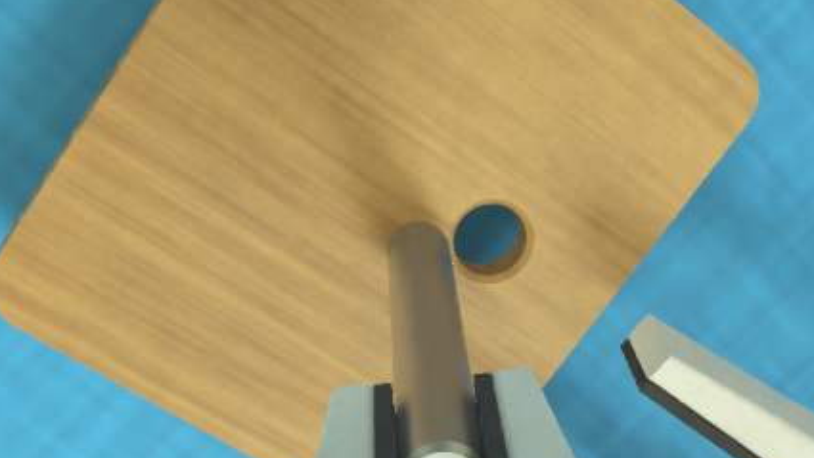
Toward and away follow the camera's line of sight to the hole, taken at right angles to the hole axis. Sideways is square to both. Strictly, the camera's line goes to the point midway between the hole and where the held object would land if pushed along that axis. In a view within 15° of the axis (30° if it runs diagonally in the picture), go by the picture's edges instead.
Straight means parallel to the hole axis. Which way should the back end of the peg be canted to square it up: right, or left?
It should be canted right.
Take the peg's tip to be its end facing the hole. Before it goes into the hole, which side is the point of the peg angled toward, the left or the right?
It's angled toward the right.
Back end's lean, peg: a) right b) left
b
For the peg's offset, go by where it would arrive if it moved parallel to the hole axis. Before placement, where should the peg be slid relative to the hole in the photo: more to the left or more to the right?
It should be slid more to the right.
